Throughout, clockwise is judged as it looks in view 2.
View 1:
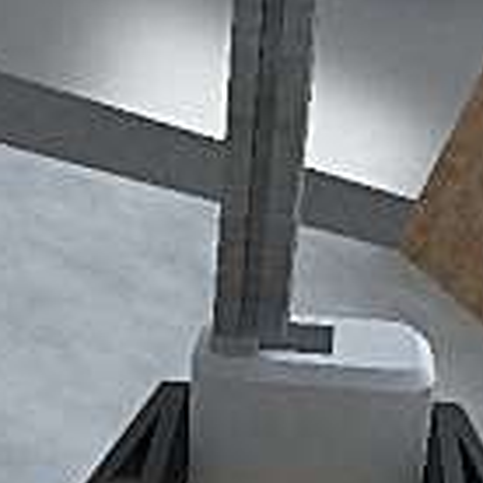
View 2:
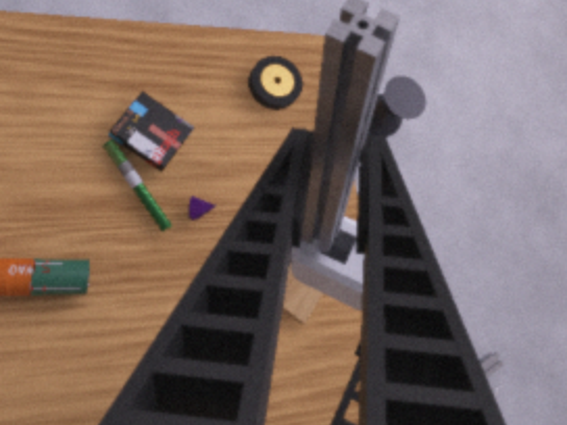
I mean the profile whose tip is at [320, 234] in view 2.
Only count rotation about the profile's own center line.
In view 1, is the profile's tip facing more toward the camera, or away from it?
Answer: away

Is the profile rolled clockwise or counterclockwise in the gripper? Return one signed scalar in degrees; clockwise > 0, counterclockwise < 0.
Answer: +22

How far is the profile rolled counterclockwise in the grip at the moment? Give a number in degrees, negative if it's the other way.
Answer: -22
